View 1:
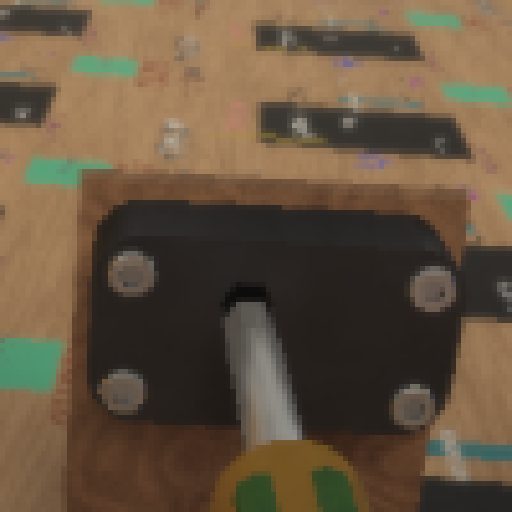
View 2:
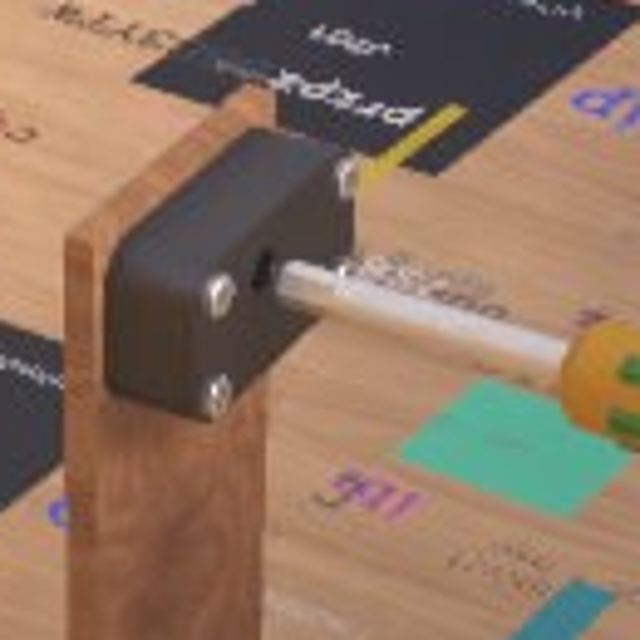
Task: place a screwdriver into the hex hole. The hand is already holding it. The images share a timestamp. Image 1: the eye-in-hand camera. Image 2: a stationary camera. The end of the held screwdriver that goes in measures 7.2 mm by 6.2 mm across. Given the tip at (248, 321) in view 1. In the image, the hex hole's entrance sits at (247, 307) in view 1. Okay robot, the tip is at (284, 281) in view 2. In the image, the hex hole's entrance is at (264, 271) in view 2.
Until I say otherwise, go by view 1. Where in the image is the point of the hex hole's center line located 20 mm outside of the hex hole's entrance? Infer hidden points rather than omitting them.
(260, 364)
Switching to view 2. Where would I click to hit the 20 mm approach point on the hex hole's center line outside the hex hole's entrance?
(379, 304)
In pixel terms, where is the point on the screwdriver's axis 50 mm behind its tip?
(579, 369)
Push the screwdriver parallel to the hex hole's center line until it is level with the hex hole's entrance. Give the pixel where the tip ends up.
(264, 275)
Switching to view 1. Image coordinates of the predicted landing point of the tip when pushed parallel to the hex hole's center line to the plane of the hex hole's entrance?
(246, 312)
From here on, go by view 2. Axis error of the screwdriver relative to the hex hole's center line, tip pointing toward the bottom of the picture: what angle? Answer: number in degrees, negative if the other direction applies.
-0.7
